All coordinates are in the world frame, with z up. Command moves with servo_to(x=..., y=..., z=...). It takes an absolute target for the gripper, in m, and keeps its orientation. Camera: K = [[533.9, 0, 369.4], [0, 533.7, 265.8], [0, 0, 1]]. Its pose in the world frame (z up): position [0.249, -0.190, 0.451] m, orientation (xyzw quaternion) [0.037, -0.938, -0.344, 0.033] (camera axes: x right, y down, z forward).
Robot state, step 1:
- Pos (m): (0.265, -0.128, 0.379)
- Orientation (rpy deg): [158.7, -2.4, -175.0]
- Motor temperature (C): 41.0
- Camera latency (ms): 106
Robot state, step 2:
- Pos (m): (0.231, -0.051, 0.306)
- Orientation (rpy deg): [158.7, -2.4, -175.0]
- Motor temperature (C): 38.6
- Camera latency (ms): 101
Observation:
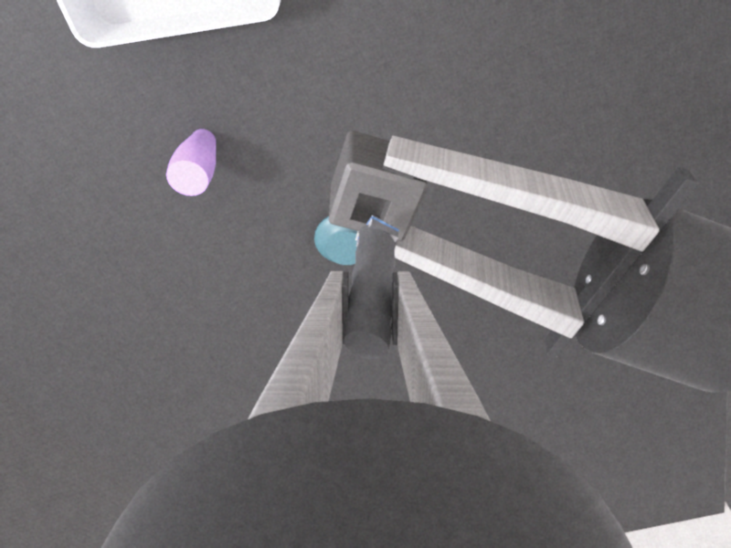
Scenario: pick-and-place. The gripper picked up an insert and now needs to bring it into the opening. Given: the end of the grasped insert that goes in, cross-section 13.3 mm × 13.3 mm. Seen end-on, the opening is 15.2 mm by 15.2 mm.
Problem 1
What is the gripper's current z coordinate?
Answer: 0.306
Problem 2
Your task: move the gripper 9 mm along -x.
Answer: servo_to(x=0.222, y=-0.051, z=0.306)
